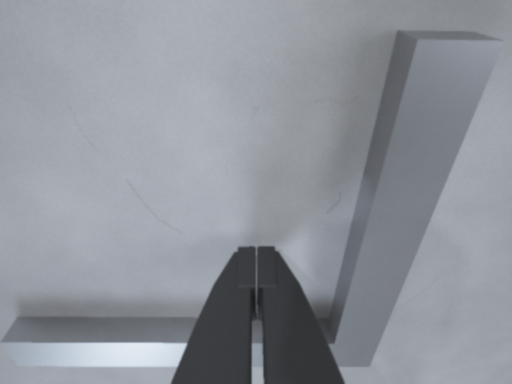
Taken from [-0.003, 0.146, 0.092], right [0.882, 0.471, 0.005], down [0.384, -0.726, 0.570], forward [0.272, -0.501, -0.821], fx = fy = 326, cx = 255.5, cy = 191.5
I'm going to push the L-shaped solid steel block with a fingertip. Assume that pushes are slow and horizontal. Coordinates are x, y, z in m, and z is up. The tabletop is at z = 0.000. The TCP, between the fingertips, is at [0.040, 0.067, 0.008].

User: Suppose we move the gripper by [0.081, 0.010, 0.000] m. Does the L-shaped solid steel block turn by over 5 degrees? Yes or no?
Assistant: Yes

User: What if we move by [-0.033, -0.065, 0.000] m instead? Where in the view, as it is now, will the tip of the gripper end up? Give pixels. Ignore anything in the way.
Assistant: [121, 329]

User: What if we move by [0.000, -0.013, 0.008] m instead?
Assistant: [240, 300]
